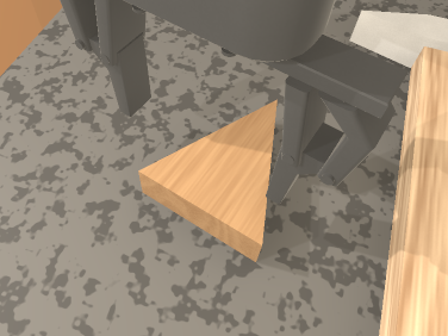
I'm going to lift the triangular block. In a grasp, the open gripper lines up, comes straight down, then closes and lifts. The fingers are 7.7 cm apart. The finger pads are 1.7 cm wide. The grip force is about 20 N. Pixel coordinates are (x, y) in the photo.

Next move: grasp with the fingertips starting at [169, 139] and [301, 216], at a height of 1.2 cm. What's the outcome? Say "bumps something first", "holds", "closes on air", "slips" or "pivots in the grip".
holds
